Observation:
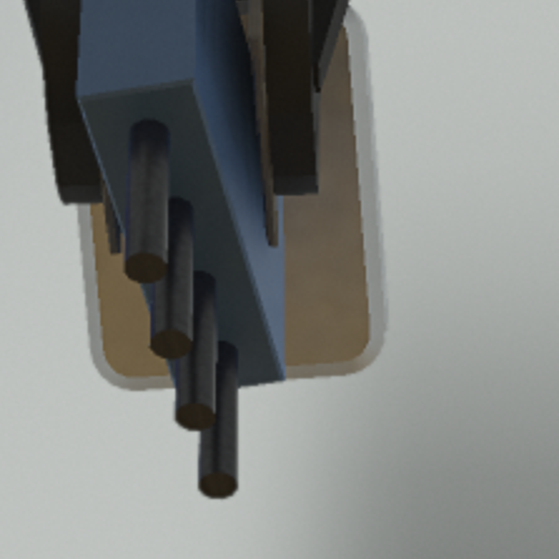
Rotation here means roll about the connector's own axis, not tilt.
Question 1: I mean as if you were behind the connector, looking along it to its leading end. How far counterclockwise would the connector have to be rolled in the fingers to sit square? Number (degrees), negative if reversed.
9
